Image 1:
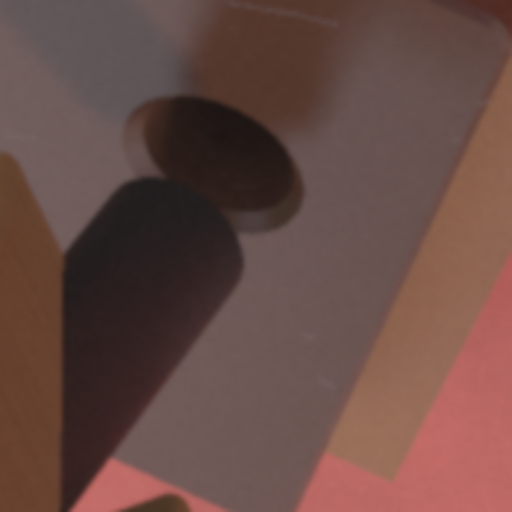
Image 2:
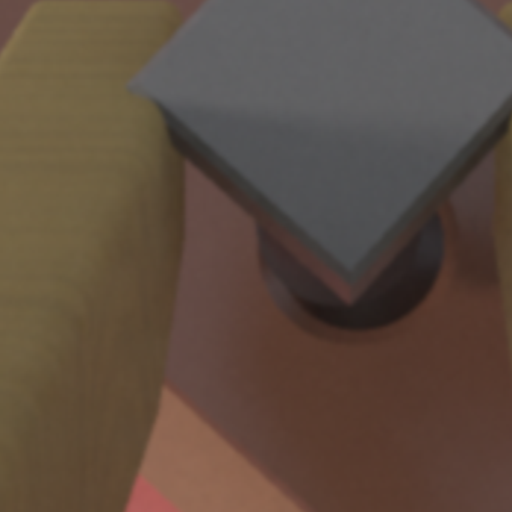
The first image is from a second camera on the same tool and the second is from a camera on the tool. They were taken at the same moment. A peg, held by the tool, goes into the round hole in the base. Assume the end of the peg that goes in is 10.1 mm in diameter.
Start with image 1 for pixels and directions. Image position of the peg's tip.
(173, 241)
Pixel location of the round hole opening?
(212, 166)
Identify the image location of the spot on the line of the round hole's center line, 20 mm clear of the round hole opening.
(97, 390)
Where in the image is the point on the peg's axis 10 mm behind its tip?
(102, 333)
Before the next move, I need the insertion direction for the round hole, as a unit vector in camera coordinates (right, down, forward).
[0.35, -0.74, 0.57]
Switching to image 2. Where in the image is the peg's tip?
(339, 223)
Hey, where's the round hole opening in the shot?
(357, 243)
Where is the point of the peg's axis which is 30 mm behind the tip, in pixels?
(339, 109)
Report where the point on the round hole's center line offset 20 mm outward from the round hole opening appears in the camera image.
(298, 181)
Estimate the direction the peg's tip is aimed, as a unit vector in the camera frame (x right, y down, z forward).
[0.01, 0.27, 0.96]
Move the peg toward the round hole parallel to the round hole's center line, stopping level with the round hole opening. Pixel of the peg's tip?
(358, 243)
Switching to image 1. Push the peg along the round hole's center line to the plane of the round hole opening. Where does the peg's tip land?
(212, 165)
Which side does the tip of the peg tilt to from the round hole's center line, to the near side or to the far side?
far side
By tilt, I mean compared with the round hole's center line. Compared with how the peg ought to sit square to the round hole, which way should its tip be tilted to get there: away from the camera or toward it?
Toward it
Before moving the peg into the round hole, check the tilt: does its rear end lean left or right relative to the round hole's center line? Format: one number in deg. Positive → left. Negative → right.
8
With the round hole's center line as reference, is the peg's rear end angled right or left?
left
